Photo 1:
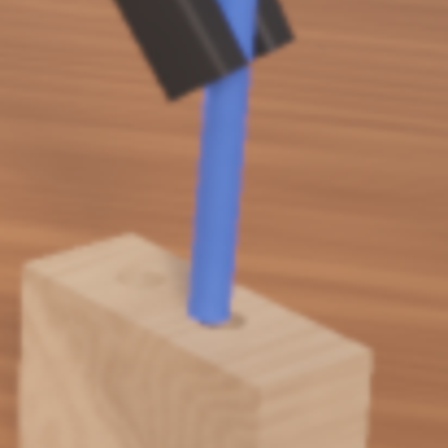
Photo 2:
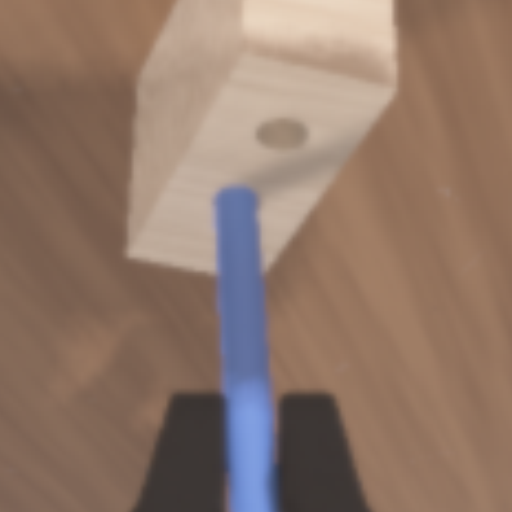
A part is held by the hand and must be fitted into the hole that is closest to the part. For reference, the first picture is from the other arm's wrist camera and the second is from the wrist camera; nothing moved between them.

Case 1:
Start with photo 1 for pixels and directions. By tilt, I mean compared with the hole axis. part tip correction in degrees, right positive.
2

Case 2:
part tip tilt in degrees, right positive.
-2

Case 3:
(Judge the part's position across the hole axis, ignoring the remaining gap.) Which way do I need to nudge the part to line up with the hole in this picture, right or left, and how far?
Right, 1.5 mm

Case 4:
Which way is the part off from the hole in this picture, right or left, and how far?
Left, 1.5 mm

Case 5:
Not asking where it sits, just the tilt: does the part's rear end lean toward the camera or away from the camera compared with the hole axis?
away

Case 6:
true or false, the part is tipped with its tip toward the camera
true
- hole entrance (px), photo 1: (221, 319)
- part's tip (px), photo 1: (208, 314)
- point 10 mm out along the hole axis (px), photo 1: (225, 238)
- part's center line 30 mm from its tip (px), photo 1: (228, 61)
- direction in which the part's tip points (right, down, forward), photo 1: [-0.06, 0.97, 0.24]
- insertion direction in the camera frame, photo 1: [-0.03, 0.96, 0.29]
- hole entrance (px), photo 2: (237, 203)
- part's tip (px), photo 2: (235, 198)
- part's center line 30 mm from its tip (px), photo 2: (250, 435)
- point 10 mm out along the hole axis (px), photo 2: (236, 277)
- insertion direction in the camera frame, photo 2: [0.00, -0.78, 0.63]
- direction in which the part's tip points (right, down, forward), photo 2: [-0.06, -0.77, 0.63]
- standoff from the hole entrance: 0.3 mm
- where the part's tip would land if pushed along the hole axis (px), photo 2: (235, 195)
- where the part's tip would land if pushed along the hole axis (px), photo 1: (208, 317)
